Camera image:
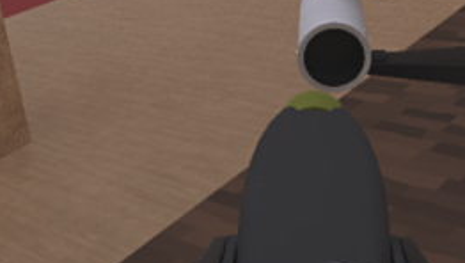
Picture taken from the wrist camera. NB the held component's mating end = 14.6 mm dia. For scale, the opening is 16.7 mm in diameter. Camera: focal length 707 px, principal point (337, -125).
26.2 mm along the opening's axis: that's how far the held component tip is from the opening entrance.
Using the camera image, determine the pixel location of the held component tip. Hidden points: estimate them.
(313, 114)
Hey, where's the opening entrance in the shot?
(334, 57)
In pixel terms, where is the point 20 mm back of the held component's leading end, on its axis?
(313, 161)
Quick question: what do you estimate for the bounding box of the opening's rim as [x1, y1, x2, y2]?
[303, 28, 365, 86]
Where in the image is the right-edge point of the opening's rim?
(365, 56)
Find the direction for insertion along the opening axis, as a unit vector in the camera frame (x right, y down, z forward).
[-0.03, -0.15, 0.99]
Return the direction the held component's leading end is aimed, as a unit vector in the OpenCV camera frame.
[-0.03, -0.14, 0.99]
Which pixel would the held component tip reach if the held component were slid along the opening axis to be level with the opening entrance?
(313, 67)
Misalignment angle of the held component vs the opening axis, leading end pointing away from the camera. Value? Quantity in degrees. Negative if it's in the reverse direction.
1
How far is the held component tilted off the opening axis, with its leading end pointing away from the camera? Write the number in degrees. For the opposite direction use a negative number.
1
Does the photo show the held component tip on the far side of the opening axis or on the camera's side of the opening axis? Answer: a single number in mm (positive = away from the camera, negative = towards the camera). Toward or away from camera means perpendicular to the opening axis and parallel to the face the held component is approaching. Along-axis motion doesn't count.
2.4
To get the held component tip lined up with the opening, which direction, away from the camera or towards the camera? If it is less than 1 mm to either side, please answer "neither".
towards
